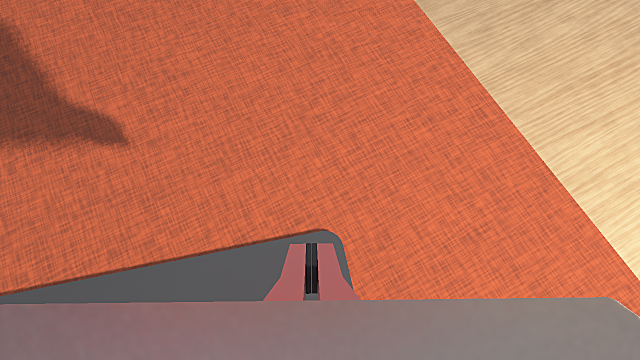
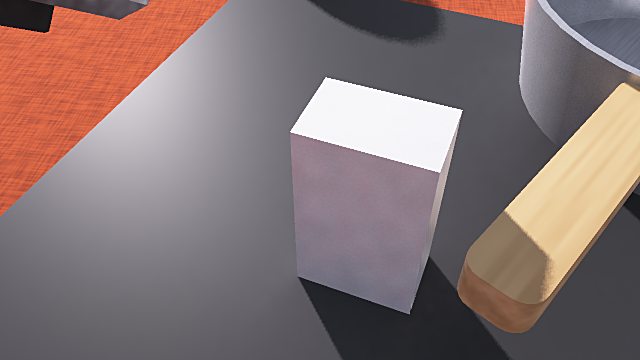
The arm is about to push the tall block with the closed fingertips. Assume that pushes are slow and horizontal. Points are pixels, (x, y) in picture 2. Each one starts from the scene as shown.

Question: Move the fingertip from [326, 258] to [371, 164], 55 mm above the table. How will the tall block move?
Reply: It starts to tip over.

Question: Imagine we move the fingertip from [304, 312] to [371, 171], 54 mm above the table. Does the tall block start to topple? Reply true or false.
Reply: true
